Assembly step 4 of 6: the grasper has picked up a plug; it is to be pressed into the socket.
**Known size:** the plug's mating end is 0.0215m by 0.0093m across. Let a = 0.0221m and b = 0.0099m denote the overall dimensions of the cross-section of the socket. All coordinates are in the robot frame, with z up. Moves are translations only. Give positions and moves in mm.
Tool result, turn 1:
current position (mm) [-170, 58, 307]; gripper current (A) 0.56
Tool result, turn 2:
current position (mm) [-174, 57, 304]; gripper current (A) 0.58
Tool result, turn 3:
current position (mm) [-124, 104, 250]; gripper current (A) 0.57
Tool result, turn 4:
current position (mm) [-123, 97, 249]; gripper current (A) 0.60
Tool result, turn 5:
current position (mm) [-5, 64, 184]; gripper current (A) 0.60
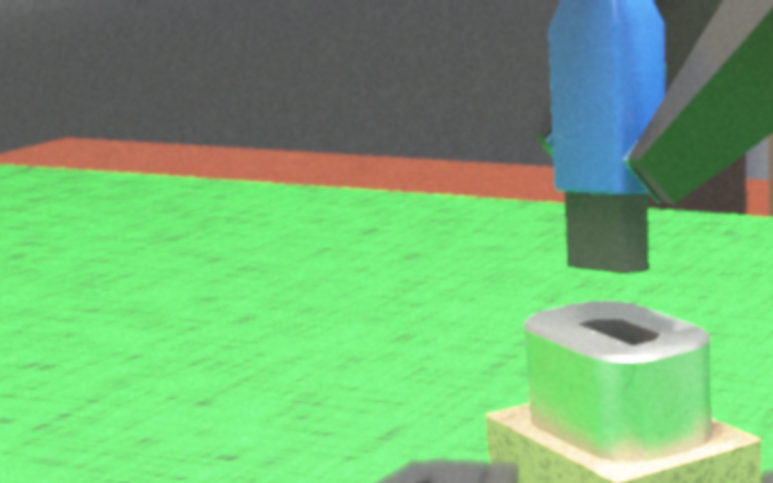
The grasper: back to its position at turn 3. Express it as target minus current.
[-119, 40, 66]
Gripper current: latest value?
0.60 A
